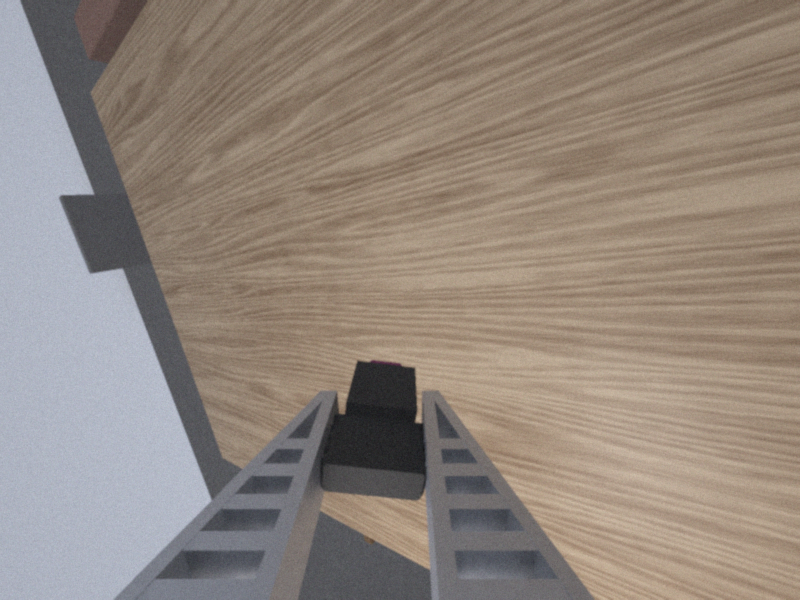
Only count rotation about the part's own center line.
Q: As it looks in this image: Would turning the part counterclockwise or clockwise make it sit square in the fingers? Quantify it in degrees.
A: Counterclockwise, 8 deg
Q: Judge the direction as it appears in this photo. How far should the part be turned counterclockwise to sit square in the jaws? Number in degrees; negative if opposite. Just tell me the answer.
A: +8
